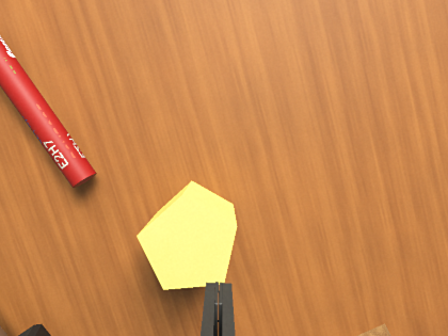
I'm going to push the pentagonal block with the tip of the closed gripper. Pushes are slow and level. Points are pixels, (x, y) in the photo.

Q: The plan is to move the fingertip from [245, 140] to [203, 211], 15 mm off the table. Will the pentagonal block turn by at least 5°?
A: No
